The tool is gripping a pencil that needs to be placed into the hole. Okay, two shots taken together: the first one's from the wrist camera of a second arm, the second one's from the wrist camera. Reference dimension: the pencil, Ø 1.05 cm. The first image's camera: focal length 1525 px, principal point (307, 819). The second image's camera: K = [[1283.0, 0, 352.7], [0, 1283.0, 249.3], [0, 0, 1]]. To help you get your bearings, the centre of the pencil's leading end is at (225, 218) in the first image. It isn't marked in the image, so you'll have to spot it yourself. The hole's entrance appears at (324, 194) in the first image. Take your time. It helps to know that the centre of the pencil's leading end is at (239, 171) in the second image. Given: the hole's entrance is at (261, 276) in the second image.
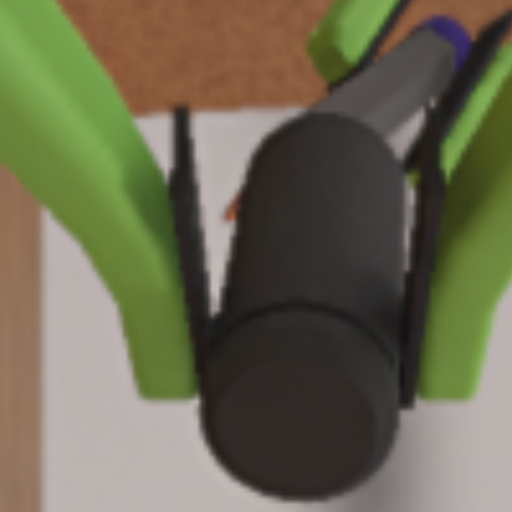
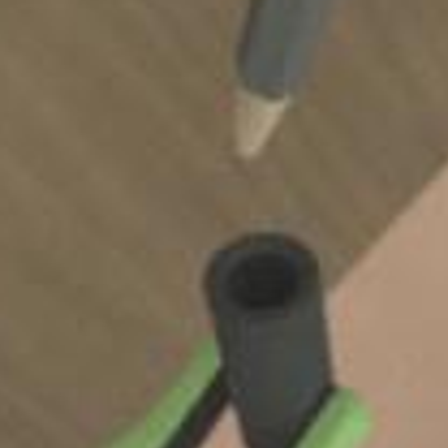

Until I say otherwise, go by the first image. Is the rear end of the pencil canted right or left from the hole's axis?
right

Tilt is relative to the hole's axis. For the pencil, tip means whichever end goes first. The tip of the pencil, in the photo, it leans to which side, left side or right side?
left
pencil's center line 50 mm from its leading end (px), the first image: (365, 110)
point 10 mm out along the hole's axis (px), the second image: (253, 235)
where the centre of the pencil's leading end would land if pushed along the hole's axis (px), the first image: (217, 254)
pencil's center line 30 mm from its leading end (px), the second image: (276, 48)
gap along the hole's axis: 8.8 mm
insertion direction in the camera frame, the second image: [0.06, 0.62, 0.78]
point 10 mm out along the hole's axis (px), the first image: (329, 155)
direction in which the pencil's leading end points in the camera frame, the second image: [-0.24, 0.50, 0.83]
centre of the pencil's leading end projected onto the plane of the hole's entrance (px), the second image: (246, 208)

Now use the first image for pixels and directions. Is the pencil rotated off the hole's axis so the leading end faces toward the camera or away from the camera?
toward

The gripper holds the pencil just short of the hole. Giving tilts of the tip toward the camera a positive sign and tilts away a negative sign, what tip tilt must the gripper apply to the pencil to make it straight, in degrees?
-5°

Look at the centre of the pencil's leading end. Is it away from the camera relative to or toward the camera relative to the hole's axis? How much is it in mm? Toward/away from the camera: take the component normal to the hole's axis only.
away, 9.3 mm

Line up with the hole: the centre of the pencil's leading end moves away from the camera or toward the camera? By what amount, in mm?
toward, 9.3 mm

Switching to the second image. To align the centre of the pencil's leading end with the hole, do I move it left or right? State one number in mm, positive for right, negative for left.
0.3
